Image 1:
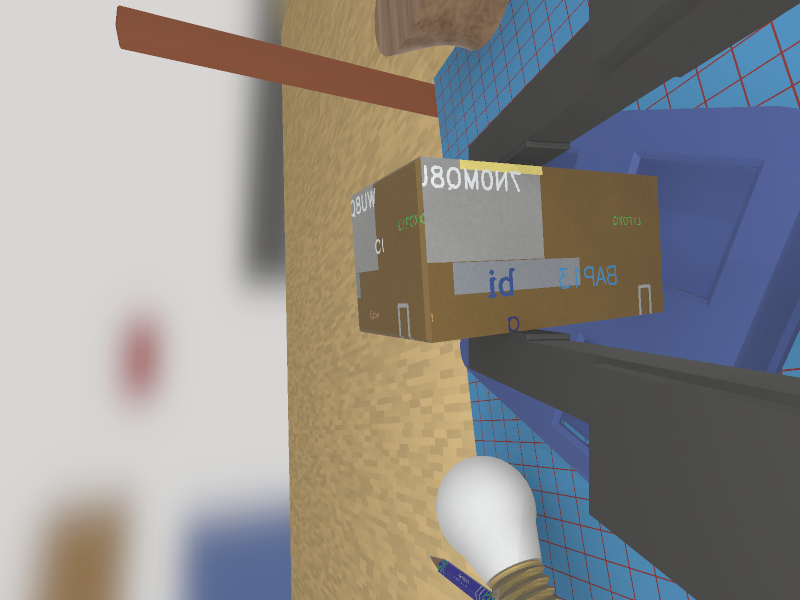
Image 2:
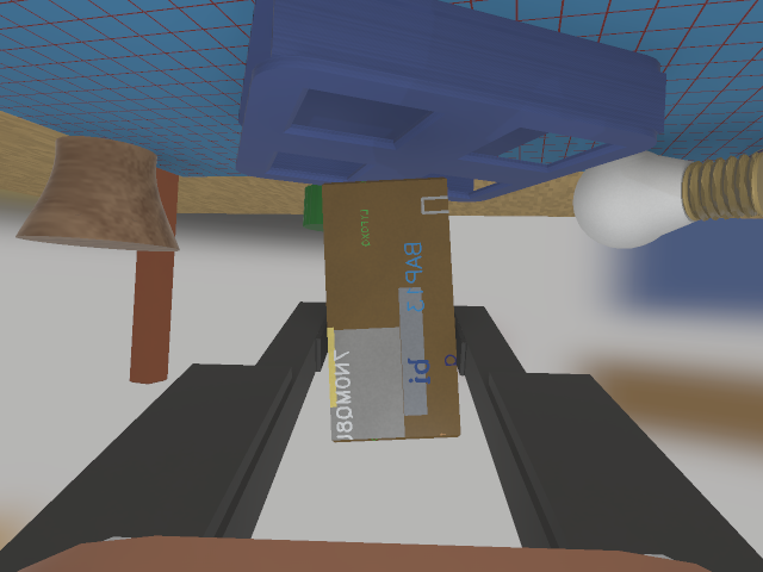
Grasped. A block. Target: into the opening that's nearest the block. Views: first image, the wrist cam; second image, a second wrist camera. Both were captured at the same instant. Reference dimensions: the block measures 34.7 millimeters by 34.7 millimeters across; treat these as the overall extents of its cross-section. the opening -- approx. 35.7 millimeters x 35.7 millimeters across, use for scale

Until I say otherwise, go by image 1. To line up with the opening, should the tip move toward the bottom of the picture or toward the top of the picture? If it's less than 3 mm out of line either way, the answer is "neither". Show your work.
Tip at (604, 250), opening at (668, 223)
Gap along the axis ≈ 20.0 mm
Pushed straight in, it lands at (651, 255)
Its miss has a component of 34.5 px toward the bottom of the picture
Scale that way ≈ 3.38 px/mm
Offset = 34.5 / 3.38 = 10.2 mm
Answer: Up
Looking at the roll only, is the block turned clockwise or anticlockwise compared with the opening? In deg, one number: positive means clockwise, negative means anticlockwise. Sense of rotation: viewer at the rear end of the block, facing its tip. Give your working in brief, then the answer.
Across its tip, its midline runs from (601, 193) to (607, 307)
Matched to the opening, that would run from (618, 192) to (591, 304)
So it's rolled about 20° anticlockwise
Answer: -20
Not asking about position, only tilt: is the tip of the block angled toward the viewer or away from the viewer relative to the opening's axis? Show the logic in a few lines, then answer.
Tip at (604, 250)
50 mm back along its center line: (462, 255)
If it were straight, that would be at (456, 236)
The difference has a component of 8.3 px toward the viewer
At about 2.15 px/mm, that's 8.3 / 2.15 = 3.9 mm
Its rear end leans asin(3.9 / 50) = 4° that way, so its tip points away from the viewer
Answer: Away
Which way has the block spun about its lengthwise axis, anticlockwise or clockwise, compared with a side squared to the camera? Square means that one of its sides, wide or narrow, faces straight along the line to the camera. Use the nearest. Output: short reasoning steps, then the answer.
Across its tip, its midline runs from (601, 193) to (607, 307)
Square to the camera, that would run from (604, 192) to (603, 307)
So it's rolled about 4° anticlockwise
Answer: Anticlockwise
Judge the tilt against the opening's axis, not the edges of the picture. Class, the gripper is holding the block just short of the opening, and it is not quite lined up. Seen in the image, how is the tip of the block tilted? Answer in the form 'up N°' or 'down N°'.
up 5°
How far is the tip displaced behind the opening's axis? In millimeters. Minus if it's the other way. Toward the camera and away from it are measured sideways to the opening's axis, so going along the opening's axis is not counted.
3.0
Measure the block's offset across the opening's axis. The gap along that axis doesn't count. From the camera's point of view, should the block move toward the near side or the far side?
Toward the near side.
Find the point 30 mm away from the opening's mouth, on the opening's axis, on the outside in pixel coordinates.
(593, 212)
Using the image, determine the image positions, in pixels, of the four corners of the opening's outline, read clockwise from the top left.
(637, 157), (754, 166), (703, 299), (604, 264)
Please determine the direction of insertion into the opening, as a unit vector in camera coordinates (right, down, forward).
[0.91, 0.03, 0.41]
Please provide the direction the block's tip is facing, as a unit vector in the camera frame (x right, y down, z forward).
[0.89, -0.07, 0.46]
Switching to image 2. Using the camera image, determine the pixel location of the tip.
(385, 195)
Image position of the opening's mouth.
(357, 124)
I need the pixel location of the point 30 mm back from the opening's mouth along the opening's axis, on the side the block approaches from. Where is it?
(352, 223)
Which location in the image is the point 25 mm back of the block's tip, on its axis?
(388, 274)
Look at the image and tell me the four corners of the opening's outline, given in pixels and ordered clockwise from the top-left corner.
(309, 92), (436, 114), (393, 147), (289, 132)
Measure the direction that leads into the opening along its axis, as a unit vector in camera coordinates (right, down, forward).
[0.05, -1.00, 0.01]
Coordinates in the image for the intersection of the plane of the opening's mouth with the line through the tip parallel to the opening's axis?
(388, 131)
